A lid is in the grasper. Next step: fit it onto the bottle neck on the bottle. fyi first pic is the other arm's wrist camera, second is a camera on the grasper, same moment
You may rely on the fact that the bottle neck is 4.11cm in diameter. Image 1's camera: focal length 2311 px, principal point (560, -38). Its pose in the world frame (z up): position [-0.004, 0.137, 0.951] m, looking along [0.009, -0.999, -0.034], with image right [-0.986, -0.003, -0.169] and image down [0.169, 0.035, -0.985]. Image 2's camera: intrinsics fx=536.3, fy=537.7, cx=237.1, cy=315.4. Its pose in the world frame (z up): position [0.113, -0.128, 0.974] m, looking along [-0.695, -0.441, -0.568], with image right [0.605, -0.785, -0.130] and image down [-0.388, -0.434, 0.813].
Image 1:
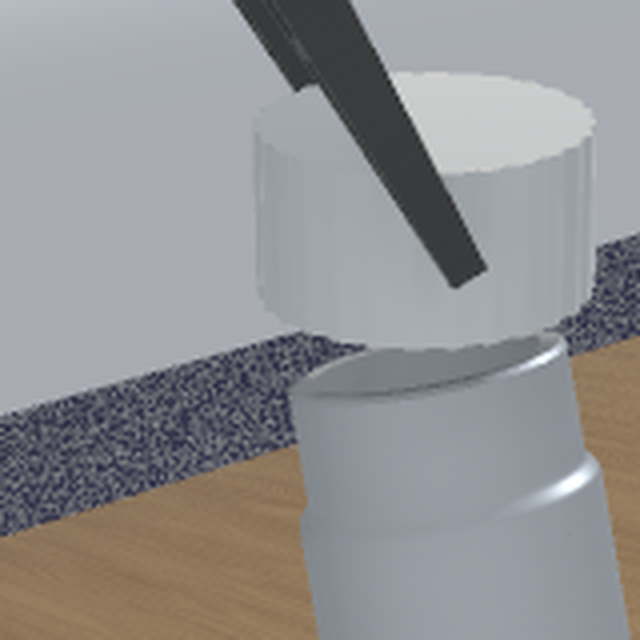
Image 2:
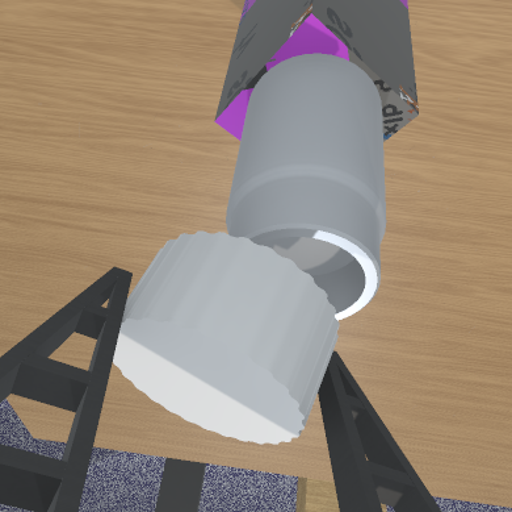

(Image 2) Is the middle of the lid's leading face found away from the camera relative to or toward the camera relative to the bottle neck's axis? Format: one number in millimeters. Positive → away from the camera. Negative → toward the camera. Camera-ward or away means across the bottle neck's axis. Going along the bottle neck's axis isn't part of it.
-6
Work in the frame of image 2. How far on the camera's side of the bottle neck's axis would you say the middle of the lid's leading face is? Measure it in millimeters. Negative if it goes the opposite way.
6
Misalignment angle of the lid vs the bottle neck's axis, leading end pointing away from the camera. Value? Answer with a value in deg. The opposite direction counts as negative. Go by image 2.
-1
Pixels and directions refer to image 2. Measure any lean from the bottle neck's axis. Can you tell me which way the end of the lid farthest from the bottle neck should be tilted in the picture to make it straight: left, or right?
Right
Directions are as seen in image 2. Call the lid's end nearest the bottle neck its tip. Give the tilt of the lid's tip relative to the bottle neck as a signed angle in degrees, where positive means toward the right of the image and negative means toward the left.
+15°
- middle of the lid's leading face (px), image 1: (426, 283)
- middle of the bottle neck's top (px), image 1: (427, 361)
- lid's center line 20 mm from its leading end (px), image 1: (425, 147)
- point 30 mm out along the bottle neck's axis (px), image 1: (392, 160)
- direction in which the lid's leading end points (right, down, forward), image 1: [-0.01, 0.97, 0.24]
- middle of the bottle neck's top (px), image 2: (299, 281)
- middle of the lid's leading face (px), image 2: (243, 304)
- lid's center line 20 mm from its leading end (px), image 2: (208, 372)
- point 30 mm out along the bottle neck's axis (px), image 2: (291, 383)
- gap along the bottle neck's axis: 14 mm
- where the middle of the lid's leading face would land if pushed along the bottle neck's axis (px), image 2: (250, 261)
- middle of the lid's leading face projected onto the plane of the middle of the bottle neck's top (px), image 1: (443, 378)
